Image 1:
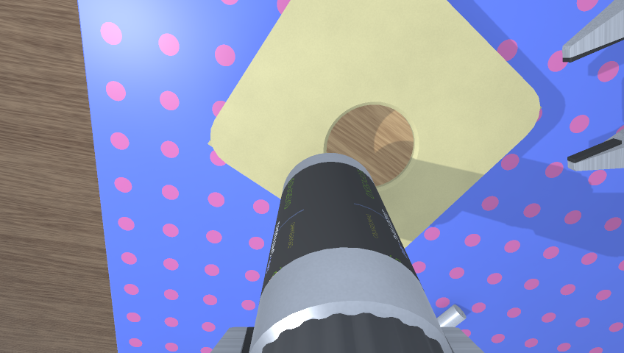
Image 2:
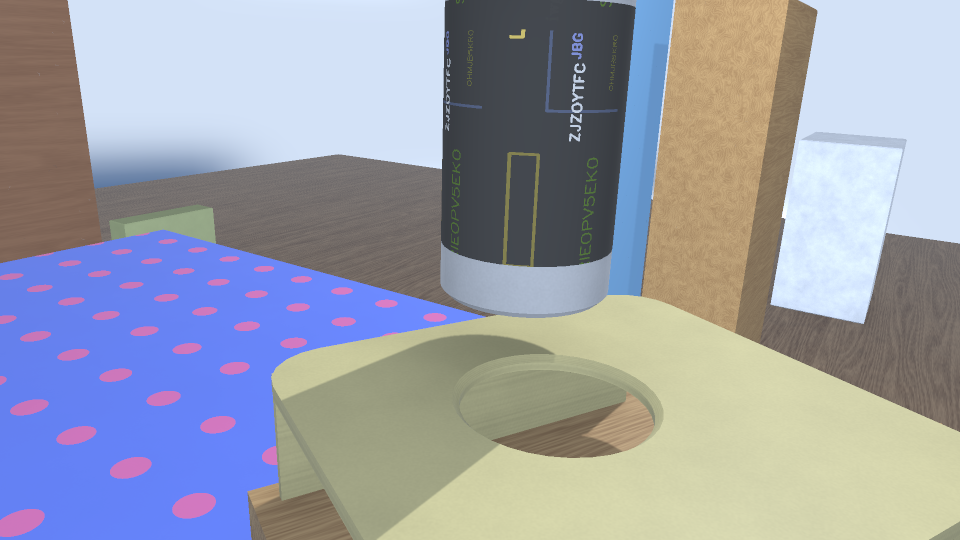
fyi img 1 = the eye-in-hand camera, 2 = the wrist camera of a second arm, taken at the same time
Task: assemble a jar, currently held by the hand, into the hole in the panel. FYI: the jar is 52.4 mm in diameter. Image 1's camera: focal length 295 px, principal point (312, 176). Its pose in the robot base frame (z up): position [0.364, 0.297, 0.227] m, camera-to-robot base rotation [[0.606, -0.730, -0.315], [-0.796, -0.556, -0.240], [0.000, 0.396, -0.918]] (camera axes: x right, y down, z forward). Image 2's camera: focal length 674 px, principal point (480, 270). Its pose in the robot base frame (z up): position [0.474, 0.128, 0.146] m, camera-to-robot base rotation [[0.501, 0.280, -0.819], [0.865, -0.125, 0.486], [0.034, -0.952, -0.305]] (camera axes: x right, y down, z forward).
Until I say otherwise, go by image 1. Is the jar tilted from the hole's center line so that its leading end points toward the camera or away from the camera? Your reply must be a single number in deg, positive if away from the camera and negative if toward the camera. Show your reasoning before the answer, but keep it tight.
If it were straight, the jar would be seen about 27° from end-on
It's seen about 27° from end-on
Its rear end leans 27 - 27 = 0°
=> 0
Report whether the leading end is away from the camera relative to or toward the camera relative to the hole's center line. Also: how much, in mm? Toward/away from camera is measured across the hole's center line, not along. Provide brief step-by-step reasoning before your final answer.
Image 1: leading end at (328, 195), hole at (371, 150)
Image 2: leading end at (523, 289), hole at (556, 398)
Let g be the gap along the axis, d the offset away from image 1's camera, and s the offset to the right in image 1
s ≈ -31.7 mm
In image 1 it looks 10.0 mm out along the axis: 0.36 g + 0.9 d + 0.22 s = 10.0
In image 2 it looks 32.7 mm out along the axis: 0.88 g - 0.04 d - 0.47 s = 32.7
Solving: g = 20.7 mm, d = 10.6 mm
=> away, 10.6 mm
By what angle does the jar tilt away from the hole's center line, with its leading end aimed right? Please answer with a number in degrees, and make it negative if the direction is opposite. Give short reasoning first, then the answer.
Leading end at (328, 195)
50 mm back along its center line: (334, 249)
If it were straight, that would be at (334, 249)
The difference has a component of 0.0 px right
At about 2.38 px/mm, that's 0.0 / 2.38 = 0.0 mm
Its rear end leans asin(0.0 / 50) = 0° that way
=> 0
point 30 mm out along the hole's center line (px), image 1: (381, 168)
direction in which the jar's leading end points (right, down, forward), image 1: [0.00, -0.40, 0.92]
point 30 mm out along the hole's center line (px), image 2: (564, 297)
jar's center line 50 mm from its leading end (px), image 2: (532, 128)
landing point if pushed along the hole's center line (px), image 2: (520, 349)
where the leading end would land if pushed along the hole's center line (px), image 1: (326, 180)
